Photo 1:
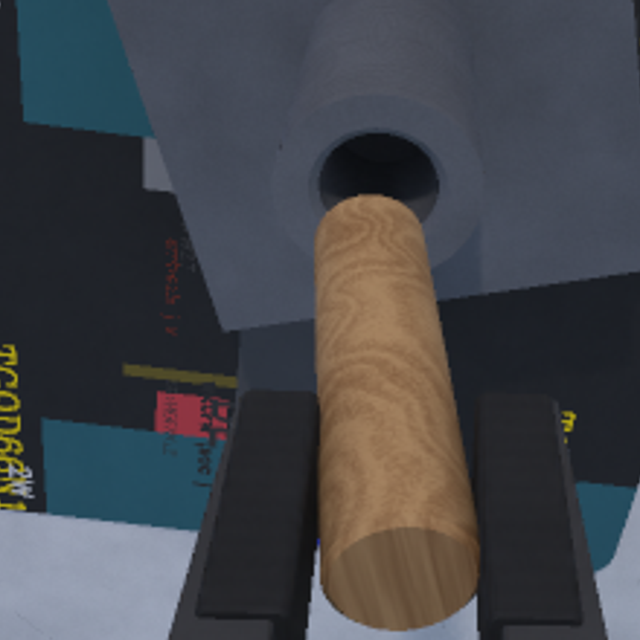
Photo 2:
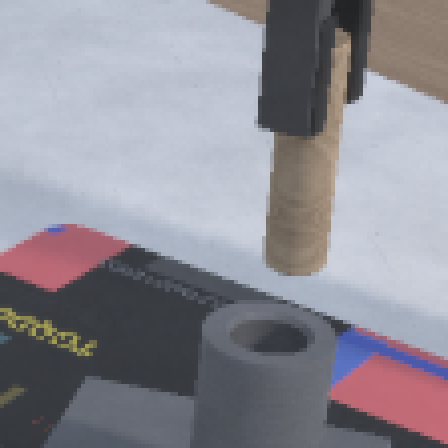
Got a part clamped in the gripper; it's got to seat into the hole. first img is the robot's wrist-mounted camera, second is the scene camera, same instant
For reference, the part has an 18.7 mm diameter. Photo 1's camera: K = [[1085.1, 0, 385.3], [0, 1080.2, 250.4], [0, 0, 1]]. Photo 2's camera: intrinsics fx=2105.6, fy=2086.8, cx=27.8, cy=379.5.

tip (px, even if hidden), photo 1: [369, 240]
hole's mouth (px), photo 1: [378, 191]
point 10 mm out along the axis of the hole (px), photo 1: [376, 218]
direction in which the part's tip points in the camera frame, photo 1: [-0.06, -0.52, 0.85]
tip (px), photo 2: [294, 261]
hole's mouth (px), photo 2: [269, 332]
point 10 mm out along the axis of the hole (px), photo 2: [273, 304]
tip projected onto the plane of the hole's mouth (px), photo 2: [285, 336]
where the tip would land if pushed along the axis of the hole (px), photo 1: [375, 169]
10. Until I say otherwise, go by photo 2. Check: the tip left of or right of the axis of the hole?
right
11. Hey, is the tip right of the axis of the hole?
yes
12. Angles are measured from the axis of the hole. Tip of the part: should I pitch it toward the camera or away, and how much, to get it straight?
Toward, 6°
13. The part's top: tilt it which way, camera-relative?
Away from the camera.
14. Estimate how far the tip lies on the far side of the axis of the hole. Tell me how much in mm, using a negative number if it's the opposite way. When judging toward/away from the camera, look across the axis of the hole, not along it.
-1.2
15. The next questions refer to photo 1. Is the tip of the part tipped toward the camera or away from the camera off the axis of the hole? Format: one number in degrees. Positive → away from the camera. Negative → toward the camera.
1
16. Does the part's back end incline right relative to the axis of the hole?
yes
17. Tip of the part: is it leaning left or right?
Left.
